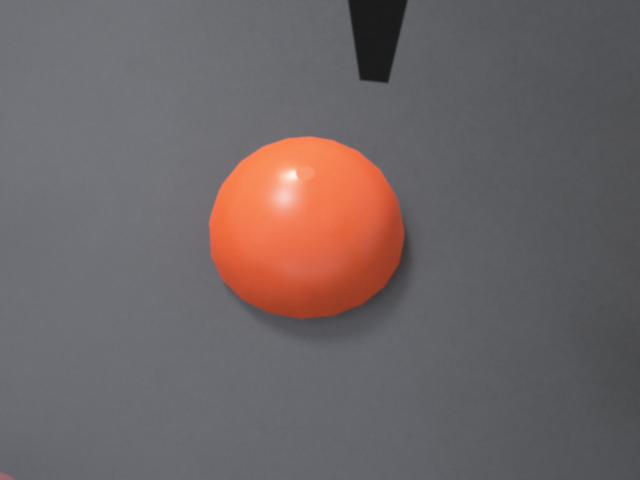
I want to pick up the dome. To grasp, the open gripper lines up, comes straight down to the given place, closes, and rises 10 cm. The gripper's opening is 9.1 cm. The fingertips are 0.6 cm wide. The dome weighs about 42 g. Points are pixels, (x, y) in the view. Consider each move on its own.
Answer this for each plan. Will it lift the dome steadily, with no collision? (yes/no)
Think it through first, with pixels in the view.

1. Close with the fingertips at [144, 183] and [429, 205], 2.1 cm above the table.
Way in: clear.
The fingers overlap it by 1.2 cm from their tips.
They meet a corner or a slope.
That's too steep for friction to hold.
Answer: no

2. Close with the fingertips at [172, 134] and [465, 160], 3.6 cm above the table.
Way in: clear.
Between the pads: nothing. They close 0.4 cm short of it.
Answer: no
